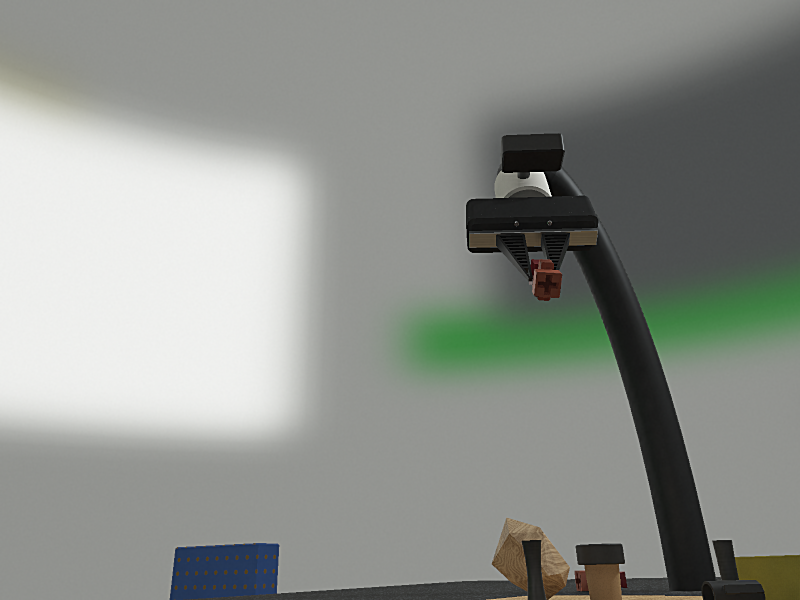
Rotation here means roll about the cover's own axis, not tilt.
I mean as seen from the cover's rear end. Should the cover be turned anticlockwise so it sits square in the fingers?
No
